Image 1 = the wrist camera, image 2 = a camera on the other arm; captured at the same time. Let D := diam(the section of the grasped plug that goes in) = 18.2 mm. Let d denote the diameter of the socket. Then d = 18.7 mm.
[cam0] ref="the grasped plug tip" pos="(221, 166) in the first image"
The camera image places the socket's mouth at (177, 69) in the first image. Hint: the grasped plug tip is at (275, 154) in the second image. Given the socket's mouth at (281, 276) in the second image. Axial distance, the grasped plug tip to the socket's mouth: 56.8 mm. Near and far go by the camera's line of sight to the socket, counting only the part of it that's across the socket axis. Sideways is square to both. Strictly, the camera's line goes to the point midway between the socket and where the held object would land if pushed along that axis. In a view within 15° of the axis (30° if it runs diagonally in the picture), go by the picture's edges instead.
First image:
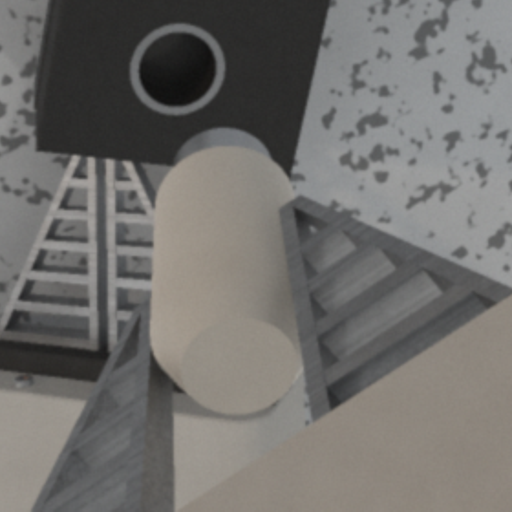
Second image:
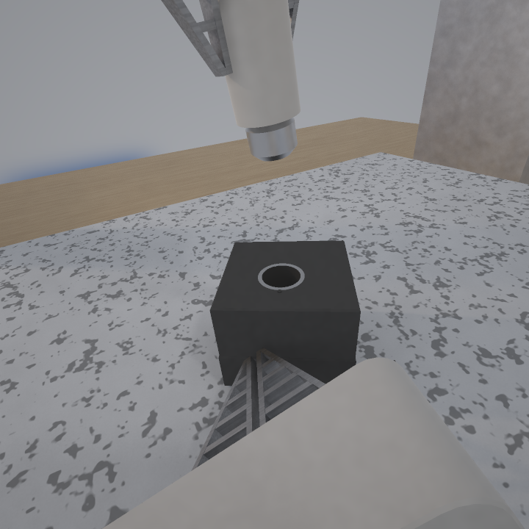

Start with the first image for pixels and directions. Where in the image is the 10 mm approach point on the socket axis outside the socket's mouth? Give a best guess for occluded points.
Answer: (183, 83)
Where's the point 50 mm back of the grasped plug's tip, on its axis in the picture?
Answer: (238, 357)
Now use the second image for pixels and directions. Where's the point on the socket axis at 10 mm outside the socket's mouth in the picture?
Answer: (280, 258)
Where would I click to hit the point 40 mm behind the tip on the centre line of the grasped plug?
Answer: (252, 27)
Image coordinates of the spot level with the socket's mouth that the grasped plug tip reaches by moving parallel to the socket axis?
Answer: (281, 275)
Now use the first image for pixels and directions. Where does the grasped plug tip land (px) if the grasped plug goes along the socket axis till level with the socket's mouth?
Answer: (178, 69)
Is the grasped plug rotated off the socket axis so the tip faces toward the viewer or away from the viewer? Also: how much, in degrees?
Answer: Toward, 2 deg
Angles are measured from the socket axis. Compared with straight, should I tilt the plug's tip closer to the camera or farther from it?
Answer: Farther from the camera.
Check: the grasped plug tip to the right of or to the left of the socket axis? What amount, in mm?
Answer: Right, 0.2 mm
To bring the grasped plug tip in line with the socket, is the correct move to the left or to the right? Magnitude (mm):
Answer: Left, 0.2 mm
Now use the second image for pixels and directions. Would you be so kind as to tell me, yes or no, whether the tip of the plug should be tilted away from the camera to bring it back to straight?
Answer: No
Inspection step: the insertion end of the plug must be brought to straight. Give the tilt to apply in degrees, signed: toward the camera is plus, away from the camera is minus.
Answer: 7°
